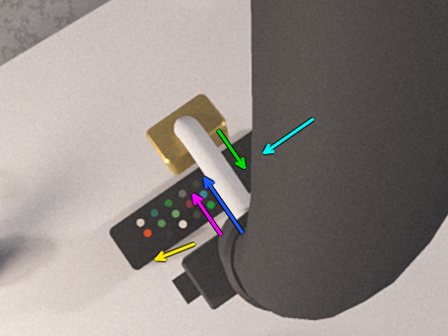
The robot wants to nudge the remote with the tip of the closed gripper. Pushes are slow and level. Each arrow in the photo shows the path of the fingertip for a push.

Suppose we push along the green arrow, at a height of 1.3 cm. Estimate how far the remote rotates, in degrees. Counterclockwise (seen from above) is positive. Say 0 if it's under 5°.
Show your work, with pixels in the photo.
The push goes from (218, 130) to (244, 167).
In the photo, it goes mostly down.
The center of mass is at (200, 196).
The push's line passes right of the center of mass.
Pushing down, right of the center of mass, turns it clockwise.
Answer: -17
